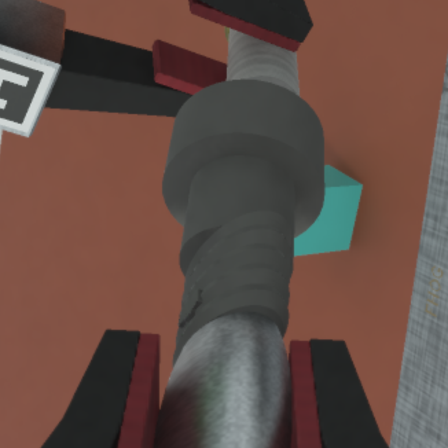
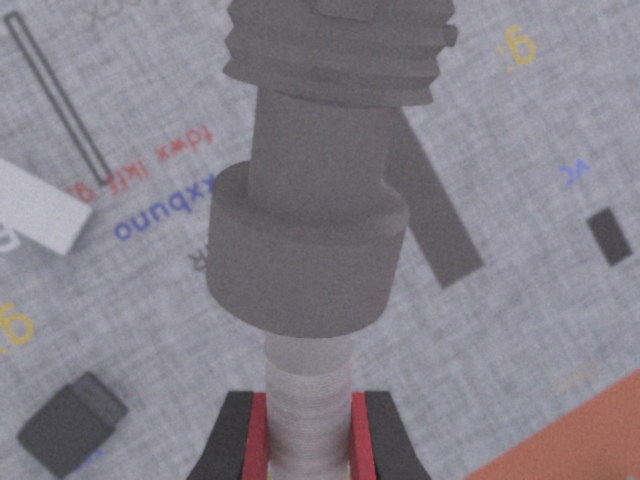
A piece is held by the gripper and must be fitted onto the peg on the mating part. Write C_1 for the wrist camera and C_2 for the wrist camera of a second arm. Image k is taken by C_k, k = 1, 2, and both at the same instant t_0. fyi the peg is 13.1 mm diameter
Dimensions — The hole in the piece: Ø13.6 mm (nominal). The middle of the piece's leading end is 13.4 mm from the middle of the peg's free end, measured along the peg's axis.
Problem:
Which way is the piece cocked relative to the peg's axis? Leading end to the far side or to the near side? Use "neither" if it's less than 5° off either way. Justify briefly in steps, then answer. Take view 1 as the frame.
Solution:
If it were straight, the piece would be seen about 34° from end-on
It's seen about 41° from end-on
Its back end leans 41 - 34 = 7° to the far side, so its leading end points to the near side
=> Near side

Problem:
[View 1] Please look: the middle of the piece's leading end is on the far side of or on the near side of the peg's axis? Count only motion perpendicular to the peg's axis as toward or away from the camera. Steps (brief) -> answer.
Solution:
View 1: leading end at (247, 138), peg at (262, 108)
View 2: leading end at (298, 281), peg at (308, 344)
Let g be the gap along the axis, d the offset away from view 1's camera, and s the offset to the right in view 1
s ≈ -2.4 mm
In view 1 it looks 4.6 mm out along the axis: 0.53 g + 0.85 d + 0.01 s = 4.6
In view 2 it looks 8.1 mm out along the axis: 0.77 g + 0.29 d + 0.57 s = 8.1
Solving: g = 13.4 mm, d = -2.9 mm
=> Near side

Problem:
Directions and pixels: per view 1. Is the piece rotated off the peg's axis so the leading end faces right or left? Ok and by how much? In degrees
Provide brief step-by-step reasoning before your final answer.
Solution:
Leading end at (247, 138)
50 mm back along its center line: (220, 427)
If it were straight, that would be at (243, 393)
The difference has a component of 24.2 px left
At about 8.97 px/mm, that's 24.2 / 8.97 = 2.7 mm
Its back end leans asin(2.7 / 50) = 3° that way, so its leading end points right
=> Right, 3°

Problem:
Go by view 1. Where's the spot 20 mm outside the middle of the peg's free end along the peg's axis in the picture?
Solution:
(263, 177)

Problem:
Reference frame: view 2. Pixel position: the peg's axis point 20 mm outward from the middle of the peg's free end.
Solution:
(308, 224)

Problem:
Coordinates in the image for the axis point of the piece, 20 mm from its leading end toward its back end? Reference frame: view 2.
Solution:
(320, 136)

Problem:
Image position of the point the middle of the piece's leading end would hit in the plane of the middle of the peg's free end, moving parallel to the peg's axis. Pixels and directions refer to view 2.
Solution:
(298, 360)

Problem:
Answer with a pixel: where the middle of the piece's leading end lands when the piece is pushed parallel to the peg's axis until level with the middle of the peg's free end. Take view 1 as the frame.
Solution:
(248, 94)

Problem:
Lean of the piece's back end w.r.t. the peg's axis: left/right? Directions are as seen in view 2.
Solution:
Right

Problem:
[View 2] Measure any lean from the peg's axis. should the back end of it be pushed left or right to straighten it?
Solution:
left
